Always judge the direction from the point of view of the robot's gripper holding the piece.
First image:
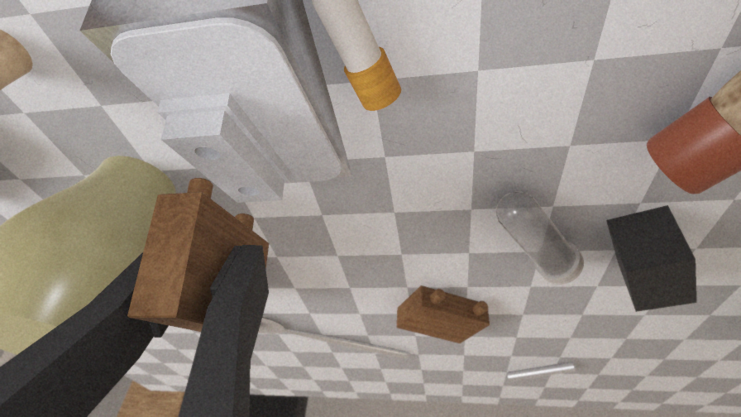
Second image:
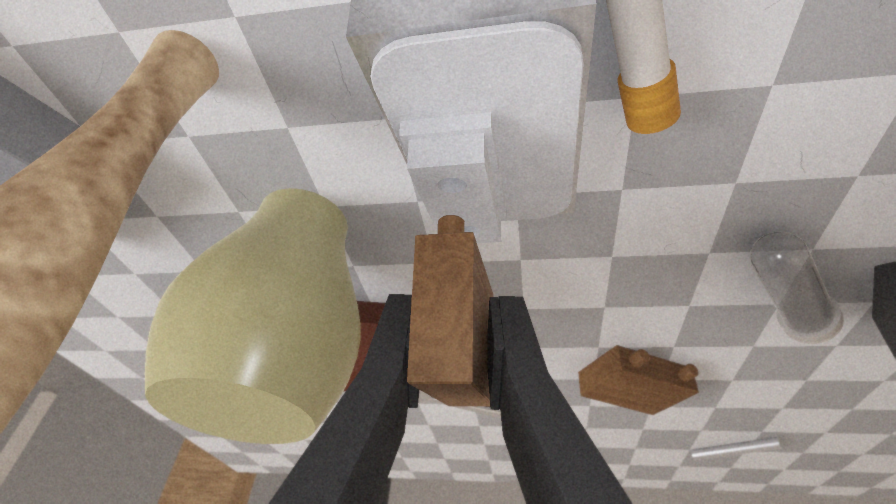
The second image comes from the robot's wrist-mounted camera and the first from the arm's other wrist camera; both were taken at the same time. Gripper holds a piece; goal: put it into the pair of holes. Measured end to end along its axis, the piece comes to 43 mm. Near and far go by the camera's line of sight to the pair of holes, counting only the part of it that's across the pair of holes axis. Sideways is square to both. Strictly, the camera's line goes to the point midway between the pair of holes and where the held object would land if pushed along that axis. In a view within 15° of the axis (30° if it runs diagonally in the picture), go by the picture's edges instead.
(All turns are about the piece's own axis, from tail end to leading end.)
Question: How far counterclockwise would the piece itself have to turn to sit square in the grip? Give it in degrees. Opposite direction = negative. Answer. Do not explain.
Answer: -10

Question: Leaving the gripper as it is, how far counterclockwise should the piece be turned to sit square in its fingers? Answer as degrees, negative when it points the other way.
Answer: -10
